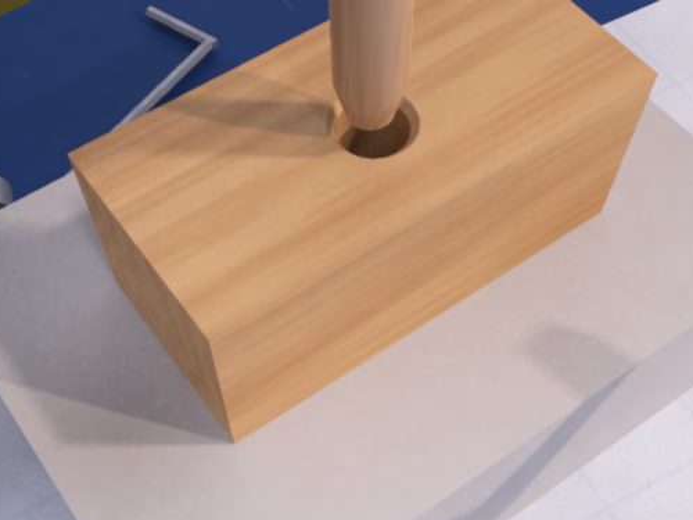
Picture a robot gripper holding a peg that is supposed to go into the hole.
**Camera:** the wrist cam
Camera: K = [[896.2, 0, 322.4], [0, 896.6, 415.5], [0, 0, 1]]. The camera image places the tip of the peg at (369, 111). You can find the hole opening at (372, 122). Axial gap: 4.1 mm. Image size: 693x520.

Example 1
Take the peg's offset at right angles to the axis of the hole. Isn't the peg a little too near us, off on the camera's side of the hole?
Yes

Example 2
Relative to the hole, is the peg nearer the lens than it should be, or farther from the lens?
Nearer

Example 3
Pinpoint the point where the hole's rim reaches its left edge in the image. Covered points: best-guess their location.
(334, 121)

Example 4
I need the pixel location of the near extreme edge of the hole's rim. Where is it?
(371, 152)

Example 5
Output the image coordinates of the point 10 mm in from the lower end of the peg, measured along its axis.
(370, 60)

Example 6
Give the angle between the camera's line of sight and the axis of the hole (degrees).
44.1

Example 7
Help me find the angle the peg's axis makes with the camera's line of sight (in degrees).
45.3

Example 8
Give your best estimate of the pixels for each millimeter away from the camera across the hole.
4.7

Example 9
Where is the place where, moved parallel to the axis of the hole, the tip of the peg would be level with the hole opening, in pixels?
(369, 131)
